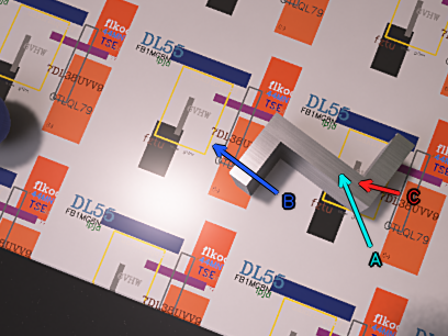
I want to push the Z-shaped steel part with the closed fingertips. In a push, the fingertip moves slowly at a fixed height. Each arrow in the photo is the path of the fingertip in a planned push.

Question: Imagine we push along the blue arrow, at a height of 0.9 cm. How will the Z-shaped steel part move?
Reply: It slides, and turns clockwise by about 30° (seen from above).

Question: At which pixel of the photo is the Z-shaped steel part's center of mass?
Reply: (319, 167)

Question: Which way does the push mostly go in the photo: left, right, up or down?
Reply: left

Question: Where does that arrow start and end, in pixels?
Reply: From (276, 192) to (215, 146)
